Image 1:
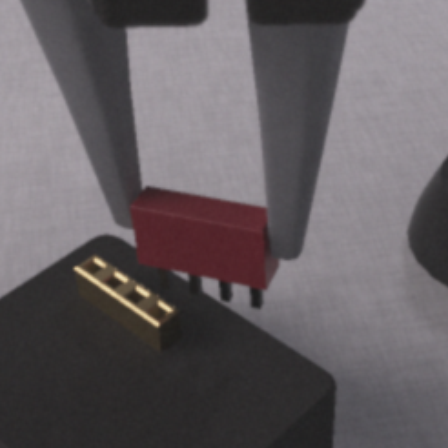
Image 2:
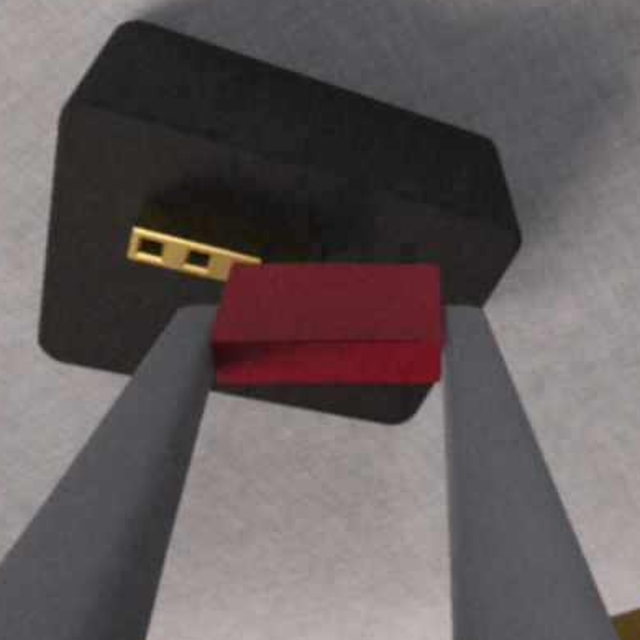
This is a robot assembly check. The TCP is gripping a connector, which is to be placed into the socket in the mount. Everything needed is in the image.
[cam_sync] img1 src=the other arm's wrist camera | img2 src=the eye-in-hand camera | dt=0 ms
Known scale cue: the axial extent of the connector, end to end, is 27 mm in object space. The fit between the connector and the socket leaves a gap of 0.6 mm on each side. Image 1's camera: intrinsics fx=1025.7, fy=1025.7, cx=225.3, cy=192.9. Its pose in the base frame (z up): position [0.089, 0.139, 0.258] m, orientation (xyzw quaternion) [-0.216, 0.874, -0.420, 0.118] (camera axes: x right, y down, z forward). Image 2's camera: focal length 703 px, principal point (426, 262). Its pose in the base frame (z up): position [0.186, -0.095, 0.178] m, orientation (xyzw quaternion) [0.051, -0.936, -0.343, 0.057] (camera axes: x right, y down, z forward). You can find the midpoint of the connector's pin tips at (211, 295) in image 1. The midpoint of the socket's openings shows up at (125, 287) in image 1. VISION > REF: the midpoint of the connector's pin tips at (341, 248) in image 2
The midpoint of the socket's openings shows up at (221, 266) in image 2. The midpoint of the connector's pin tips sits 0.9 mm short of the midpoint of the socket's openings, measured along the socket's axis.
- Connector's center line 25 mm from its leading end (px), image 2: (329, 352)
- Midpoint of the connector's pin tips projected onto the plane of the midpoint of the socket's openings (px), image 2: (342, 244)

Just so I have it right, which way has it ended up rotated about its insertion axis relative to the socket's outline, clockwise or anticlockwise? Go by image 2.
Anticlockwise

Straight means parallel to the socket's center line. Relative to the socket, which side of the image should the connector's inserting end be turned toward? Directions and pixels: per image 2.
Left

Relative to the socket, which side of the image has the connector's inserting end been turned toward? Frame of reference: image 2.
Right

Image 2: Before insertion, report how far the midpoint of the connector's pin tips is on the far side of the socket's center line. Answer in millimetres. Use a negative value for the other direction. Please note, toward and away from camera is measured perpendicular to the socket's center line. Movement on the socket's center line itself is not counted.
-8.5

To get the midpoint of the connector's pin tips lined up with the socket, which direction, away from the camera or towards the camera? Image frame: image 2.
Away
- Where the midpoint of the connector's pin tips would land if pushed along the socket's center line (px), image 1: (211, 297)
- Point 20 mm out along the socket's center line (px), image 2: (202, 350)

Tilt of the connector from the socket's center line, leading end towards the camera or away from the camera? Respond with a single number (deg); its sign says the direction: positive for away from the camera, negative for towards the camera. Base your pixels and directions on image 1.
-2
